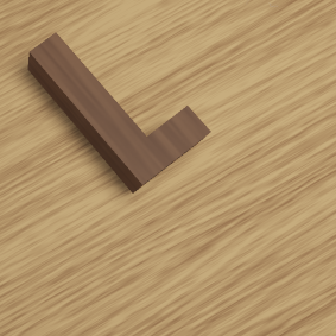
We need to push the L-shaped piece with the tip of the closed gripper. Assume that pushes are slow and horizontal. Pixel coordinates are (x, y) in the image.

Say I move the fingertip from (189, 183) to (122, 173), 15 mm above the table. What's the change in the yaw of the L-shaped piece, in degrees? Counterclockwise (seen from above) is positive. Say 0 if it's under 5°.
-18
